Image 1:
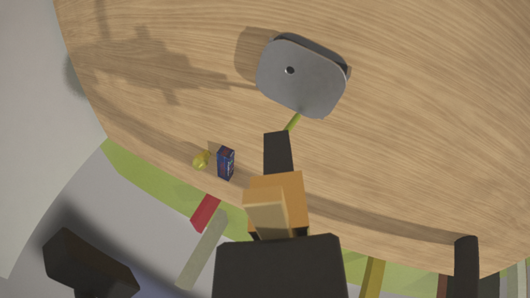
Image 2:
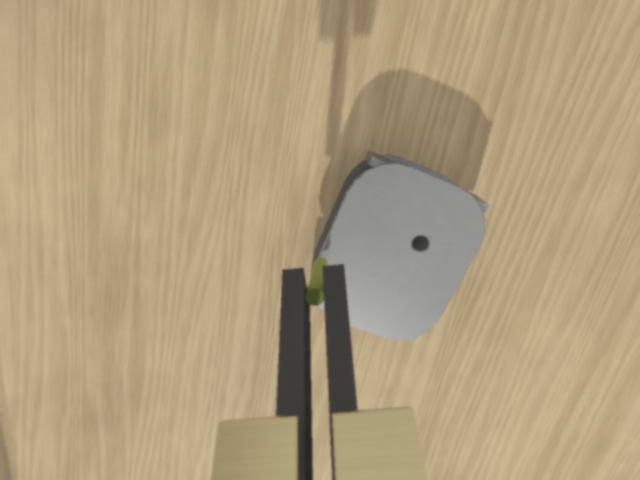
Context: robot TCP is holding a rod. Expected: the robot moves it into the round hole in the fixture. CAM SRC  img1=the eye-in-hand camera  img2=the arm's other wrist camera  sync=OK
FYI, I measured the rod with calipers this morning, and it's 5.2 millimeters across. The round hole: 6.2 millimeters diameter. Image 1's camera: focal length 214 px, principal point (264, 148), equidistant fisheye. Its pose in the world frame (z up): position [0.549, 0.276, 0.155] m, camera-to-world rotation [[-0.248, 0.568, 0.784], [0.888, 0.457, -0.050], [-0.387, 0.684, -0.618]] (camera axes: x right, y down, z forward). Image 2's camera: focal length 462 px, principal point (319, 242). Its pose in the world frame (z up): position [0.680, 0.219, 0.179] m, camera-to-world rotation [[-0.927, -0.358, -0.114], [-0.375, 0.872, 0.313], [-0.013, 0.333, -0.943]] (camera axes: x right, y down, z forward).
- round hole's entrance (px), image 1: (289, 70)
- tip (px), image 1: (298, 115)
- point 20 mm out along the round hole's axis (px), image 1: (280, 83)
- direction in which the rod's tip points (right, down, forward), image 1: [0.52, -0.67, 0.54]
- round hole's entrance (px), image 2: (420, 243)
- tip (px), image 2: (320, 264)
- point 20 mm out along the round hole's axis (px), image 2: (432, 264)
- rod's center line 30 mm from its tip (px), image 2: (316, 287)
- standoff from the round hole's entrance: 3.9 mm
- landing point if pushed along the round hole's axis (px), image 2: (320, 260)
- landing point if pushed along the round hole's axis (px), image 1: (299, 112)
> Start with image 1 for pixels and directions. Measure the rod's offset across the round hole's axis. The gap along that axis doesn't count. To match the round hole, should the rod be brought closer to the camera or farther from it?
Closer
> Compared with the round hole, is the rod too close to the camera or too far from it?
Too far
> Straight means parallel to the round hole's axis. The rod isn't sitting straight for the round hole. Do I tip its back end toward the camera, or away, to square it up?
Toward
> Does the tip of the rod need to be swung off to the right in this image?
No.
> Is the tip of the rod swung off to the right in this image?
Yes.
